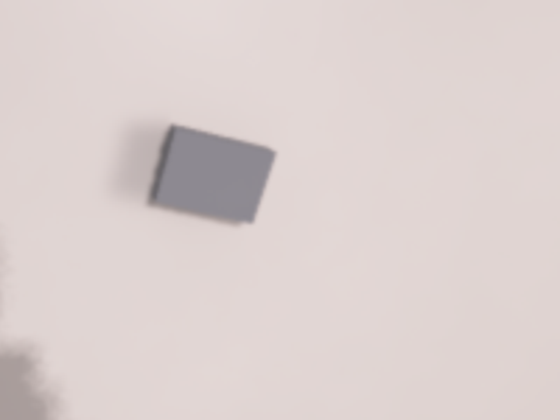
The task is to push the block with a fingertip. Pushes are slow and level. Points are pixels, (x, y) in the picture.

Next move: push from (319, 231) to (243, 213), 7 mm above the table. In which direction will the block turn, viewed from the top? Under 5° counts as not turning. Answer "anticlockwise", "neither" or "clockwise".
clockwise
